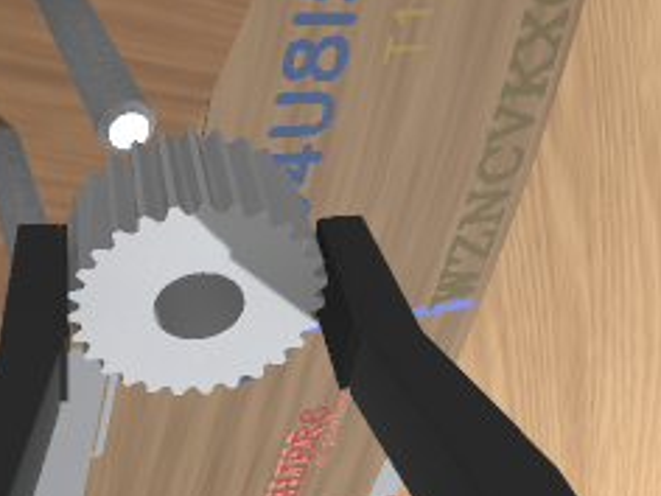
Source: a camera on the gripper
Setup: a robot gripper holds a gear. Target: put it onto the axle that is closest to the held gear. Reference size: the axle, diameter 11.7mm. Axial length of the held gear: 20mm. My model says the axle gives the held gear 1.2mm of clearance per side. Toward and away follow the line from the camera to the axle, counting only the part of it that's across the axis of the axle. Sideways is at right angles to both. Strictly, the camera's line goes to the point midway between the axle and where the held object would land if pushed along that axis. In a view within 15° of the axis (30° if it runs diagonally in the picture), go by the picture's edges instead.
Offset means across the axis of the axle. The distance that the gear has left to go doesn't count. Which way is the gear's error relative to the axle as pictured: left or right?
Right

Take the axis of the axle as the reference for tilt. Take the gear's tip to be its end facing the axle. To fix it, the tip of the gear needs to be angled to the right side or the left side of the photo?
It needs to be angled to the left side.

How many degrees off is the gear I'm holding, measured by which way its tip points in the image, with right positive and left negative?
11°

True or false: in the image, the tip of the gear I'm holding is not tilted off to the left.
True
